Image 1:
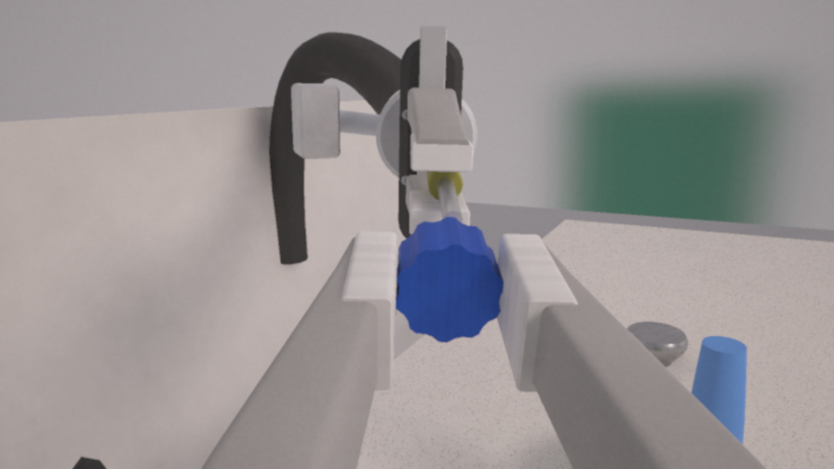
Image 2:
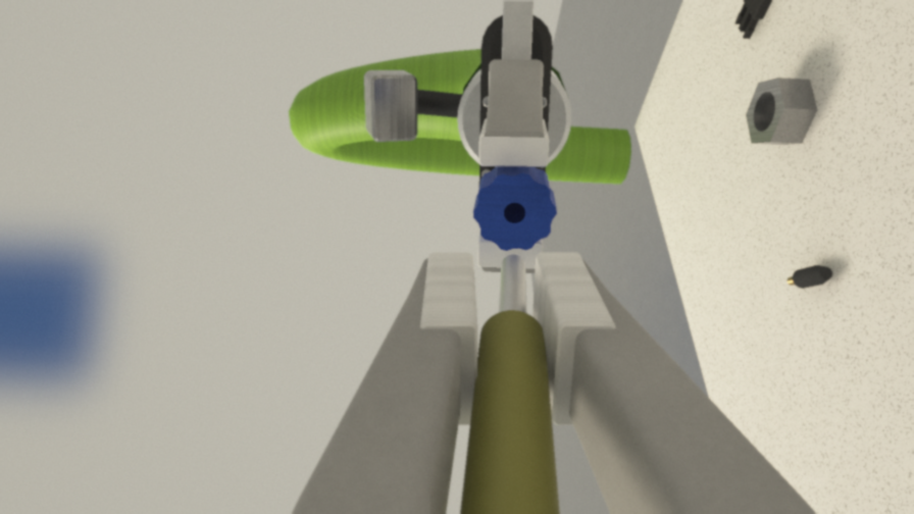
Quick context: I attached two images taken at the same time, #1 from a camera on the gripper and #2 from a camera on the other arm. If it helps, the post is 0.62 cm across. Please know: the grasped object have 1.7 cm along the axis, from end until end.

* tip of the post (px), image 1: (452, 220)
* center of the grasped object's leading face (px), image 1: (444, 262)
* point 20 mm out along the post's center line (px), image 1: (458, 246)
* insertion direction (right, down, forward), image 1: [-0.01, -0.38, 0.93]
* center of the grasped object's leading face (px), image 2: (514, 213)
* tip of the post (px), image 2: (513, 265)
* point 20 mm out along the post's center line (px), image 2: (513, 238)
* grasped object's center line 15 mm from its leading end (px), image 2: (514, 198)
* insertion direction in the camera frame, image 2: [-0.09, 0.38, -0.92]
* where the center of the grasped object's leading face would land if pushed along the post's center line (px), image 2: (514, 250)
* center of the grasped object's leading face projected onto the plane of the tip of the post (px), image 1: (439, 220)
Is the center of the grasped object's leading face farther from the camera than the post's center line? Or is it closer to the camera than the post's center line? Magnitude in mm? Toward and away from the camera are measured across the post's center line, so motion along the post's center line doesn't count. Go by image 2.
closer, 4 mm
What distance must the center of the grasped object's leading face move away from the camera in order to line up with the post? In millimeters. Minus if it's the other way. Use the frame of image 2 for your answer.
4
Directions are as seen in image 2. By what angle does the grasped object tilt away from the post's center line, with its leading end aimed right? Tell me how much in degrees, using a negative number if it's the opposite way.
0
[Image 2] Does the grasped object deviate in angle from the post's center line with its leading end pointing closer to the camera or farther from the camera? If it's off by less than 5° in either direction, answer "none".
none
